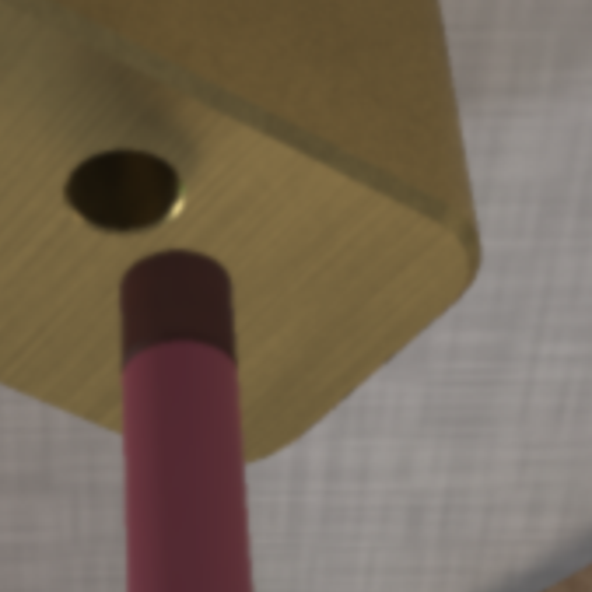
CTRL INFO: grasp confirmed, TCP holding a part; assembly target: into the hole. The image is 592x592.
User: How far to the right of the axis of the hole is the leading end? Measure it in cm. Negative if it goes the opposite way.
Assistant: 0.35
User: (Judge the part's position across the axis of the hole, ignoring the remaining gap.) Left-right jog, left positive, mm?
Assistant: 3.5 mm
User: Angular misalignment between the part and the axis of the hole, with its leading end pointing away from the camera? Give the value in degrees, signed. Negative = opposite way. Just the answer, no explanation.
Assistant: -1
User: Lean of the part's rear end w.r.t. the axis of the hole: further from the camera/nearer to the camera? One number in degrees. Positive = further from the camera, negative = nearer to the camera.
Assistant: 1
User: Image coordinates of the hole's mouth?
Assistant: [124, 193]
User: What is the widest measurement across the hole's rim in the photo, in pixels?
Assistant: 115 px
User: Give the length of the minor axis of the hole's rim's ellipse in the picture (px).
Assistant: 81 px
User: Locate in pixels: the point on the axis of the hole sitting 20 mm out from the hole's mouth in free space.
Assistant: [128, 404]
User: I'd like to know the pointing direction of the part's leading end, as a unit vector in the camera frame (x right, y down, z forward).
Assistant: [-0.03, -0.73, 0.69]
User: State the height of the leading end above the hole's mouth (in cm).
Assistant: 0.90 cm
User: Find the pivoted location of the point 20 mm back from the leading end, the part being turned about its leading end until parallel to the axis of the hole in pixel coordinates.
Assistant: [184, 505]
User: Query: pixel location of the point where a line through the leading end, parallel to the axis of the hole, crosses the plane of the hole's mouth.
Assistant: [171, 186]
